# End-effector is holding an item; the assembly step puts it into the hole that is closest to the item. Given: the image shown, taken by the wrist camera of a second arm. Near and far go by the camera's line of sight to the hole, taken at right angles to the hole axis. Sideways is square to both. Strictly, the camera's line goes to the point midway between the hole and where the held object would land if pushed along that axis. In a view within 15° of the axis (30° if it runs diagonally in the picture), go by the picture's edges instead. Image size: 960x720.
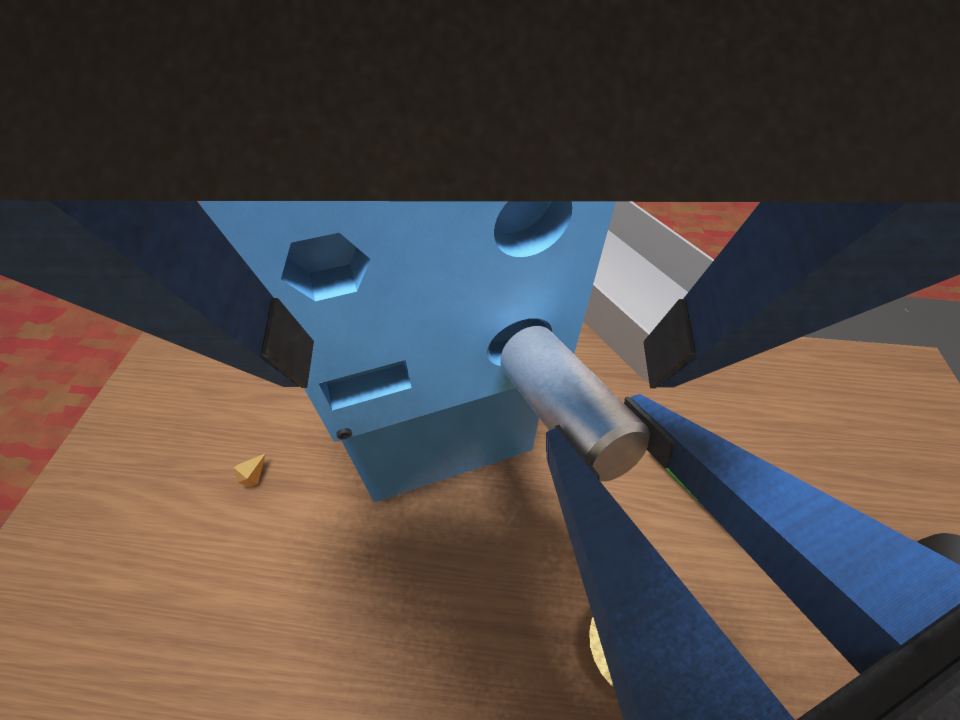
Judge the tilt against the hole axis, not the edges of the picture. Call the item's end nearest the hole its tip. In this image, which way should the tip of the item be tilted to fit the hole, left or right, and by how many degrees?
Right, 10 degrees
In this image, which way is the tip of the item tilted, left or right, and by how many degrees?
Left, 10 degrees
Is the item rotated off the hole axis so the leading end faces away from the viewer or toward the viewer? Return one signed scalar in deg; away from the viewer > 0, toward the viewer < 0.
12
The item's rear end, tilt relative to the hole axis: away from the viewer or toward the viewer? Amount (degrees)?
12 deg toward
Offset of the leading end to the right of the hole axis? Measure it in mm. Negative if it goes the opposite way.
1
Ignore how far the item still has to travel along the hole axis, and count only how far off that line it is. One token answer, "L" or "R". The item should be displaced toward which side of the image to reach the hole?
L
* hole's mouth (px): (519, 343)
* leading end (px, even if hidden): (525, 350)
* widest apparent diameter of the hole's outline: 63 px
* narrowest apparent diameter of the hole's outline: 35 px
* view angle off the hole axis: 56 deg
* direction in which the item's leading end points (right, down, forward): [-0.40, -0.55, 0.73]
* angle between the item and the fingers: 0 deg
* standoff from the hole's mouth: 4 mm
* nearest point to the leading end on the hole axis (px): (523, 350)
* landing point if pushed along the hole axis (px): (522, 342)
